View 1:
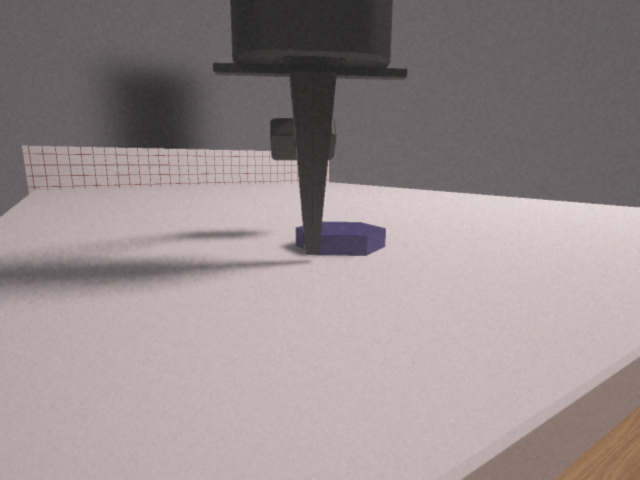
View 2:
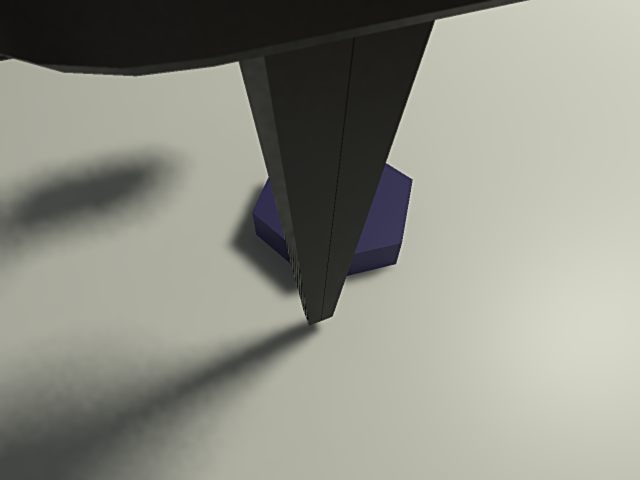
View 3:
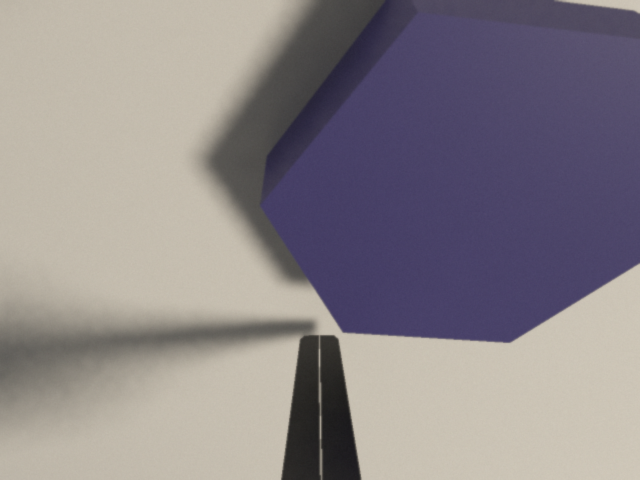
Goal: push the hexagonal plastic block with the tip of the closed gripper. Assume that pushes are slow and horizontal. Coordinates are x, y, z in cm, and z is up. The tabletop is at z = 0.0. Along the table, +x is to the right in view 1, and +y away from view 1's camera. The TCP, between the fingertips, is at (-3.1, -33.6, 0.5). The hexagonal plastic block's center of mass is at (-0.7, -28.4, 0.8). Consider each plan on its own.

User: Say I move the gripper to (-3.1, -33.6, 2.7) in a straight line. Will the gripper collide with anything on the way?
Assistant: No

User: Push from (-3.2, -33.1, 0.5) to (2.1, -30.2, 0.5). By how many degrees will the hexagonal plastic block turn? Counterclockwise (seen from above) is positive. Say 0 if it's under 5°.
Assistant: 23

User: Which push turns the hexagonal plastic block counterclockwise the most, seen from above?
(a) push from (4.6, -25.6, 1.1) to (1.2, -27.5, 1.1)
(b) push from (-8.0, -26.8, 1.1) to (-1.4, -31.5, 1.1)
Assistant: (b)
